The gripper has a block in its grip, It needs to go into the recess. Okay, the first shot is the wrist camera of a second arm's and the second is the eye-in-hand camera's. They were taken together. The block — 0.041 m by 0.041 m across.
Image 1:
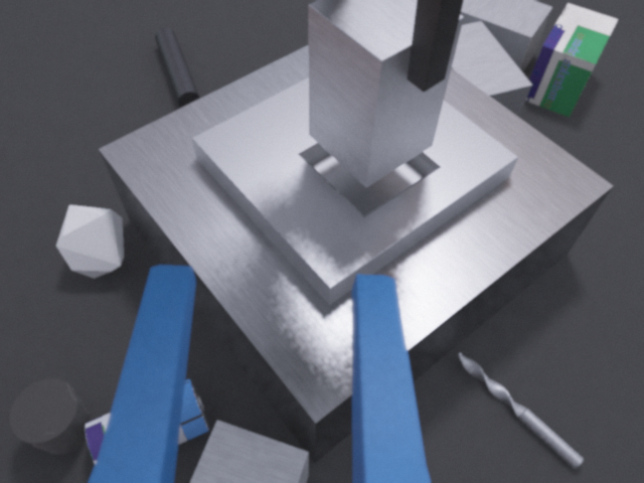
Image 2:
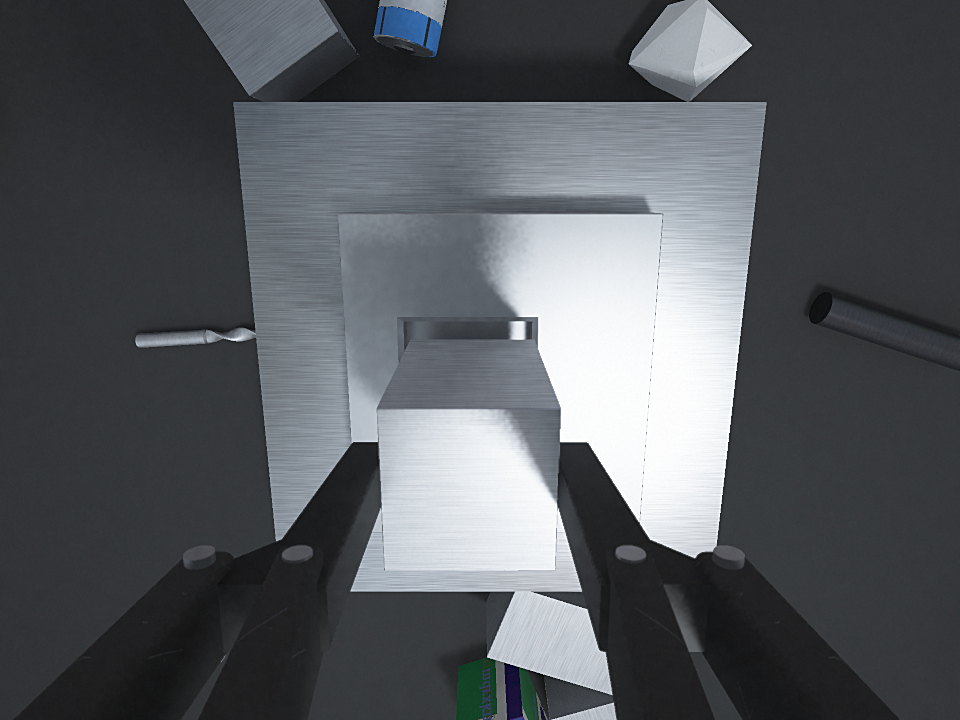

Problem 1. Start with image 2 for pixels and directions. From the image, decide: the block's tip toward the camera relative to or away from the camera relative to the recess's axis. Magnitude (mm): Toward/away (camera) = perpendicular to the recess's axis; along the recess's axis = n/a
Away, 1.0 mm

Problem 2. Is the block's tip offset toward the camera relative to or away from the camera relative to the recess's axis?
Away

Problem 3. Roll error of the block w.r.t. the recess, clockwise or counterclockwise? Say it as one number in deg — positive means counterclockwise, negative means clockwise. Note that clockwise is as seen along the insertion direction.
0

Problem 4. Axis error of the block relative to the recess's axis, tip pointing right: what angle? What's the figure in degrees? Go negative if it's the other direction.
0
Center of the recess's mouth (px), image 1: (369, 160)
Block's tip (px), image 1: (370, 140)
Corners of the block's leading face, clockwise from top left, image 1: (309, 135), (373, 98), (432, 146), (366, 188)
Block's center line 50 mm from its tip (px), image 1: (380, 52)
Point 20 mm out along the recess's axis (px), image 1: (372, 130)
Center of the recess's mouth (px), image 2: (468, 384)
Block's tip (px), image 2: (472, 398)
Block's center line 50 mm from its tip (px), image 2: (470, 459)
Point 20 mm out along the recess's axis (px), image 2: (466, 403)
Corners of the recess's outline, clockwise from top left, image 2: (402, 322), (532, 322), (530, 443), (406, 443)
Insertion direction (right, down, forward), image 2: [0.00, -0.26, 0.97]
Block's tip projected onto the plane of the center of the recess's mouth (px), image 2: (473, 387)
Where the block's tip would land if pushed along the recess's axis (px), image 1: (368, 157)
